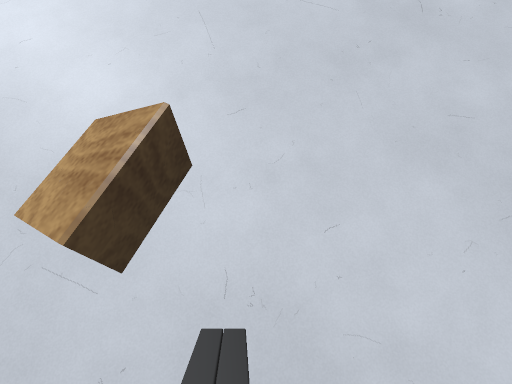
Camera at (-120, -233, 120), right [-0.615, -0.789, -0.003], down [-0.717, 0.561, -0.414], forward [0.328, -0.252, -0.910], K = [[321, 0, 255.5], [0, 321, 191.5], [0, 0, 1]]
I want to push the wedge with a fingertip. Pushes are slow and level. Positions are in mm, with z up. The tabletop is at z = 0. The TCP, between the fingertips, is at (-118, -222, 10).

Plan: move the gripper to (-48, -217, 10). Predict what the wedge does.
It slides, and turns clockwise by about 20° (seen from above).

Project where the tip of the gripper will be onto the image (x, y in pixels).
(103, 201)

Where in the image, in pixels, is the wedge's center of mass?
(108, 182)

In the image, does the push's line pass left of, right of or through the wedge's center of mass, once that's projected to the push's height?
Left of it
